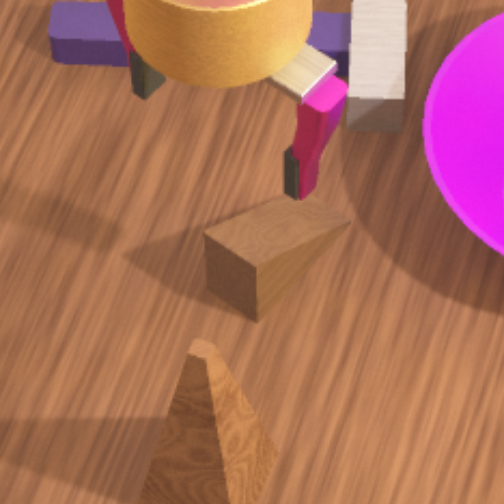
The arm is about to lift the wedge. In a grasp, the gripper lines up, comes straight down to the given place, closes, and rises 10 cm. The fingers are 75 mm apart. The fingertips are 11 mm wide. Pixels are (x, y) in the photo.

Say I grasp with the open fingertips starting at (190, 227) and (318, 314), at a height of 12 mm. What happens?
It's held firmly, and lifts cleanly.
